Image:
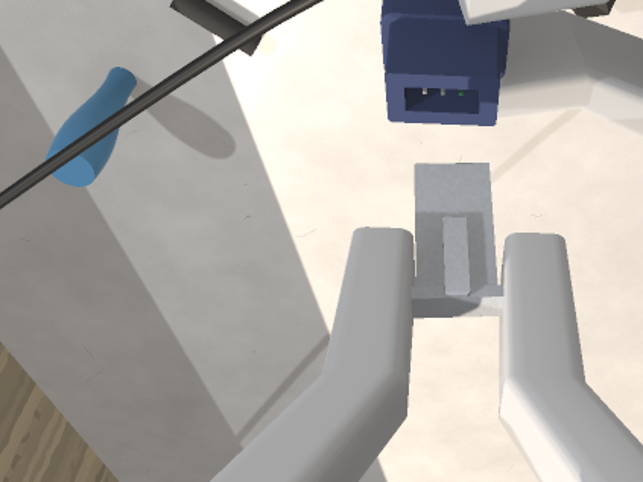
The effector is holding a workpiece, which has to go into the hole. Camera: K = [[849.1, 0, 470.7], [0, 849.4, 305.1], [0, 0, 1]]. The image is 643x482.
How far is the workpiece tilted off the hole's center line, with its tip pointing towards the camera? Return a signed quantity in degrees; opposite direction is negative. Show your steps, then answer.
If it were straight, the workpiece would be seen about 54° from end-on
It's seen about 52° from end-on
Its rear end leans 54 - 52 = 2° towards the camera, so its tip points away from the camera
Answer: -2
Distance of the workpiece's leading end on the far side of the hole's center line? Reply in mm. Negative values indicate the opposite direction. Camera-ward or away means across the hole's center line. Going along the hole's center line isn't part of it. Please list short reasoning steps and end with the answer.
Tip at (451, 172), hole at (442, 100)
Gap along the axis ≈ 11.7 mm
Pushed straight in, it lands at (453, 115)
Its miss has a component of 14.4 px away from the camera
Scale that way ≈ 3.97 px/mm
Offset = 14.4 / 3.97 = 3.6 mm
Answer: 3.6
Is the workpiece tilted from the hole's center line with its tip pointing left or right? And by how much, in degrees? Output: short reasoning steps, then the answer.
Tip at (451, 172)
20 mm back along its center line: (456, 278)
If it were straight, that would be at (447, 280)
The difference has a component of 8.9 px right
At about 6.61 px/mm, that's 8.9 / 6.61 = 1.3 mm
Its rear end leans asin(1.3 / 20) = 4° that way, so its tip points left
Answer: left, 4°
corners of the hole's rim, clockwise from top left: (404, 87), (480, 90), (479, 114), (405, 111)
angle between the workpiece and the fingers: 4°
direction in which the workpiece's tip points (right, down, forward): [-0.05, -0.87, 0.48]
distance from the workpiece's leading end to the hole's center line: 4.2 mm
